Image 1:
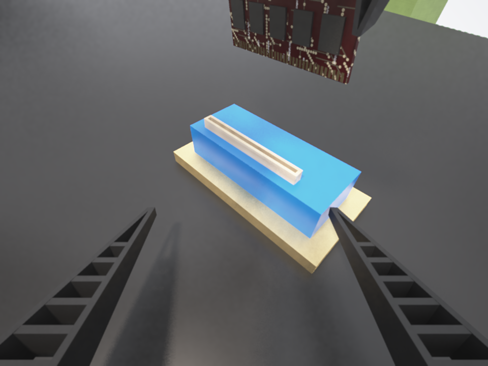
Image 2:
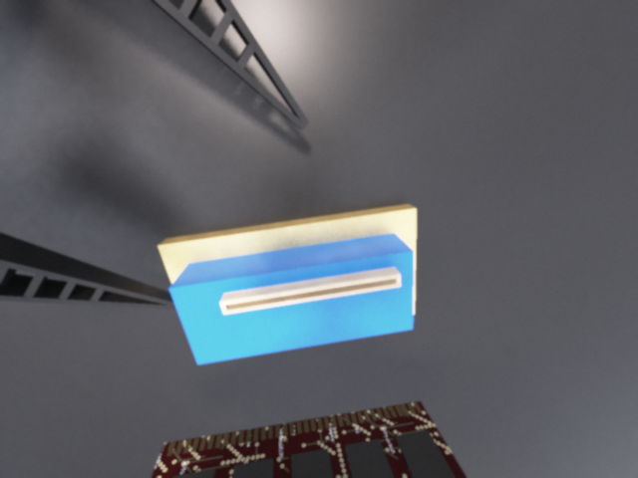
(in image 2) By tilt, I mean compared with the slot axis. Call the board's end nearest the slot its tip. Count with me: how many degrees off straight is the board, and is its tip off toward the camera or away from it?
5 degrees, away from the camera.

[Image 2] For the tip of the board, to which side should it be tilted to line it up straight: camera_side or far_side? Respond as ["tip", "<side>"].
["tip", "camera_side"]

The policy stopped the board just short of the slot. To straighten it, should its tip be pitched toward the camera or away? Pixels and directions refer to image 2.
Its tip should be pitched toward the camera.

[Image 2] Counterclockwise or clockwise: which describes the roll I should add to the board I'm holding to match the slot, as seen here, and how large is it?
Counterclockwise, 6°.

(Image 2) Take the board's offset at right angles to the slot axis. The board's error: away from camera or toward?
Away from the camera.

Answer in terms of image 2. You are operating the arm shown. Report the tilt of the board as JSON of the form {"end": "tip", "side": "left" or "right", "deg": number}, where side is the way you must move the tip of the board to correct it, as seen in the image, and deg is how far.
{"end": "tip", "side": "right", "deg": 4}

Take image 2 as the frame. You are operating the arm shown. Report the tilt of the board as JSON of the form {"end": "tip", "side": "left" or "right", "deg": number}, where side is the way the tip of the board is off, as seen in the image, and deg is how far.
{"end": "tip", "side": "left", "deg": 4}

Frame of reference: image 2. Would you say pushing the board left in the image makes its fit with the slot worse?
Yes

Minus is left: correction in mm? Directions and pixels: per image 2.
7.6 mm

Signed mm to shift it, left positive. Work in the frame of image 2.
-7.6 mm
